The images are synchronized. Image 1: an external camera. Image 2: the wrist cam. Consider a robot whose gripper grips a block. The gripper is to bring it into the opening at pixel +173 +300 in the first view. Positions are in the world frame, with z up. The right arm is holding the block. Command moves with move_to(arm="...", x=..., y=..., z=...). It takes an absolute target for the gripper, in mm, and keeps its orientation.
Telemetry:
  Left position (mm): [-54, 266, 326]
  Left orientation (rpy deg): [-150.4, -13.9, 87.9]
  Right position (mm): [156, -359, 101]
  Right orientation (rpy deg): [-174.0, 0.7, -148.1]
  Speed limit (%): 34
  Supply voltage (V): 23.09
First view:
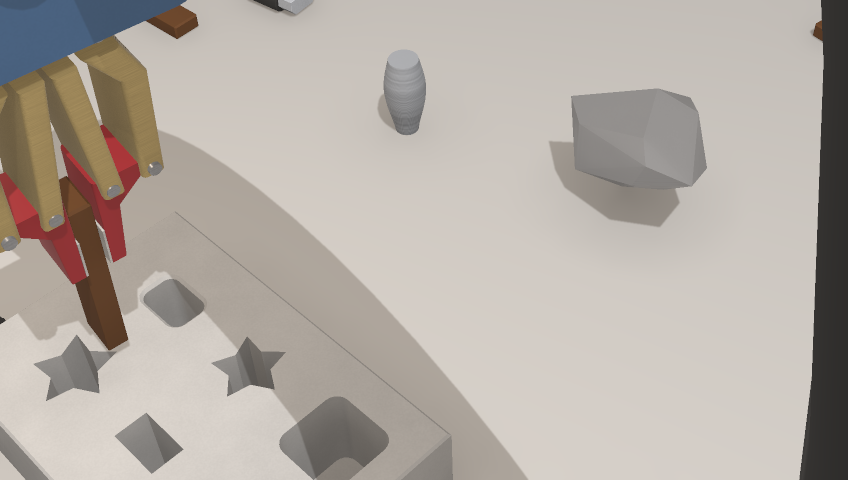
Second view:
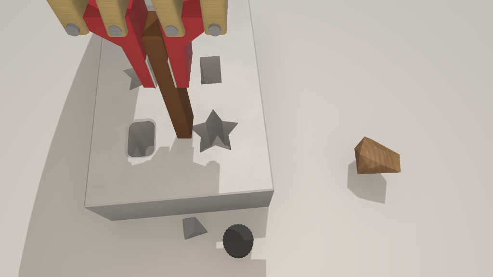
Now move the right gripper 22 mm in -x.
move_to(arm="right", x=134, y=-359, z=101)
